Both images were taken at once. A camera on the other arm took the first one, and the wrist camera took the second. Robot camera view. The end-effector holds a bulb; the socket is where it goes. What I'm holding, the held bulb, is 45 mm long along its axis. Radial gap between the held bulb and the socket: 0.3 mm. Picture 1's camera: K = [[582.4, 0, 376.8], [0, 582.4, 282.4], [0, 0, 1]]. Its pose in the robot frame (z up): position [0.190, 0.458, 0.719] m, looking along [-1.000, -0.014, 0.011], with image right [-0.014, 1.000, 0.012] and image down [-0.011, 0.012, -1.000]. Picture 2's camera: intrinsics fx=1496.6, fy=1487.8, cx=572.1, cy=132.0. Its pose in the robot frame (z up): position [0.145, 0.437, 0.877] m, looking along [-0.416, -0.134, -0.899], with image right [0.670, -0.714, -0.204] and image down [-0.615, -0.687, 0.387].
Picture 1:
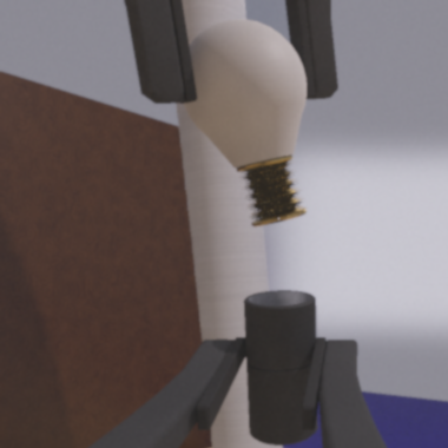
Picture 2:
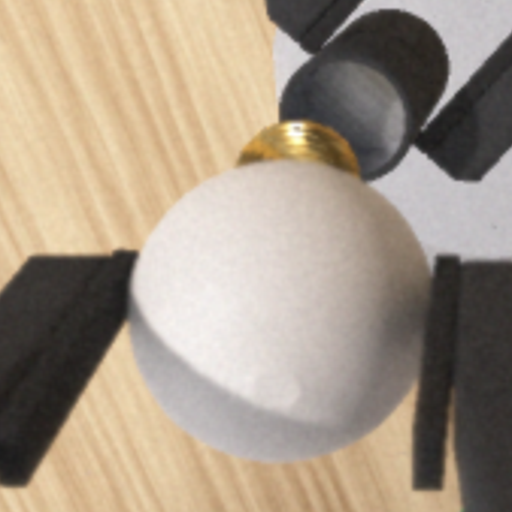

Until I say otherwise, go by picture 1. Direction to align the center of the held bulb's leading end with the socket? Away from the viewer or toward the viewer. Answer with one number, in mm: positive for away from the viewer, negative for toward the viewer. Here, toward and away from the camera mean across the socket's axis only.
-3
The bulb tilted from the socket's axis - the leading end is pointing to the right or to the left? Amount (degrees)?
13.3° right
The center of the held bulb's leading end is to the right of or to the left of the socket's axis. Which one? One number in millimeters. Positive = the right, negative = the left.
0
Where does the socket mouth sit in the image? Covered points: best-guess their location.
[280, 297]
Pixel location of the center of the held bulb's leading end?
[279, 219]
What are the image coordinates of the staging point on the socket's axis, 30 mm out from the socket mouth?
[276, 170]
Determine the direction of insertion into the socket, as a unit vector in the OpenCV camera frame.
[-0.01, 0.98, 0.22]
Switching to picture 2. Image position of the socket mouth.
[346, 119]
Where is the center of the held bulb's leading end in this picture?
[298, 173]
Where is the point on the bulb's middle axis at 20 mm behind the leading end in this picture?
[290, 256]
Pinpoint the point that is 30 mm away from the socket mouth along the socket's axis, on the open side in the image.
[290, 185]
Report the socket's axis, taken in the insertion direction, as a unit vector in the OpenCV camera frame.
[0.05, -0.24, 0.97]
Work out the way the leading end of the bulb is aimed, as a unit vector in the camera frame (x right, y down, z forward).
[-0.13, -0.39, 0.91]
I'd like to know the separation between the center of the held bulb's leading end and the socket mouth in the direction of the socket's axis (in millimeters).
18
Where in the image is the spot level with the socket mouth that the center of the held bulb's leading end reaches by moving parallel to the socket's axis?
[331, 134]
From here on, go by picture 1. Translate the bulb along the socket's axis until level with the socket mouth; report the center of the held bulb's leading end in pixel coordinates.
[282, 295]
